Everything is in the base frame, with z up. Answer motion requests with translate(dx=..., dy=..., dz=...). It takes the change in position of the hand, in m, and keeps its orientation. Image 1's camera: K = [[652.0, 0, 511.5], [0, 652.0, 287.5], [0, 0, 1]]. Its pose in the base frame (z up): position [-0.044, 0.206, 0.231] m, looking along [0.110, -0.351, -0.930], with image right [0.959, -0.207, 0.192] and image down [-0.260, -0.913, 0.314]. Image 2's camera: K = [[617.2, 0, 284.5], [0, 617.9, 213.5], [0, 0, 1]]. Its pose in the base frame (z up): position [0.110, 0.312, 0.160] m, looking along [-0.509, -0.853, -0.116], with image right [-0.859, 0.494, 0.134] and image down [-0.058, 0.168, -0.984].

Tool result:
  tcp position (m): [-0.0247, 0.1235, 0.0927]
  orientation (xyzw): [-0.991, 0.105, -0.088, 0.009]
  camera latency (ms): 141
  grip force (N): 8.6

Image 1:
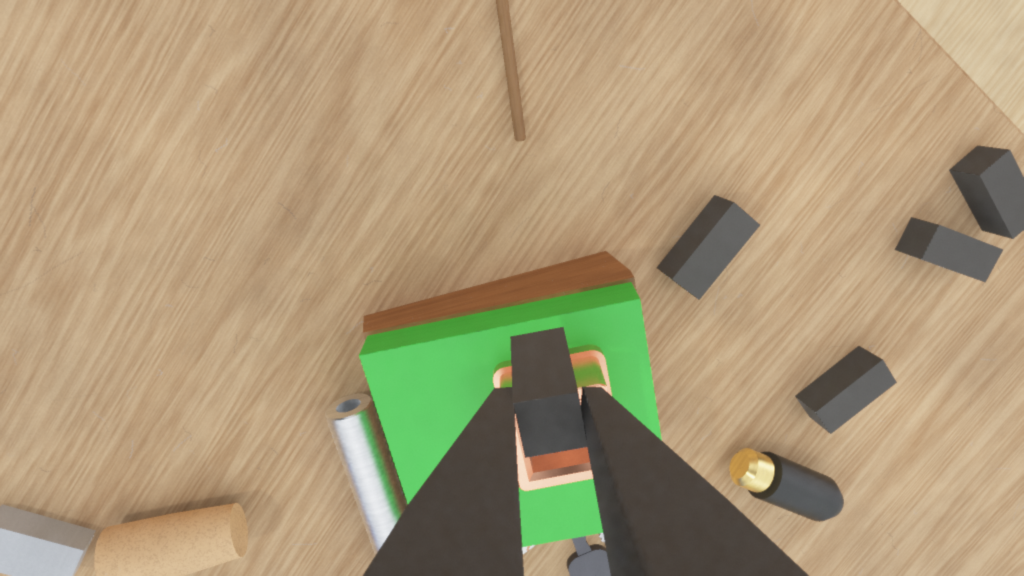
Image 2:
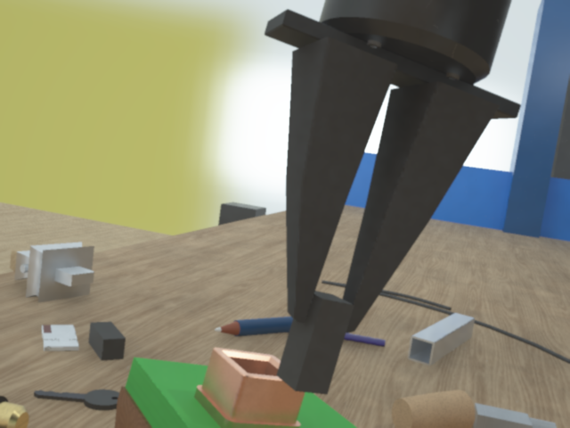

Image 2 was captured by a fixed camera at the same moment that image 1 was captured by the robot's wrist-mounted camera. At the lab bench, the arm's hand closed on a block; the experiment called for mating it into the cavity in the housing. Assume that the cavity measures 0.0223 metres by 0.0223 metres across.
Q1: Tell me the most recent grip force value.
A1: 8.6 N
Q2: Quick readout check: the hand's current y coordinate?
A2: 0.1235 m
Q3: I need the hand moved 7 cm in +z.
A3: translate(dx=0.0000, dy=0.0000, dz=0.0700)
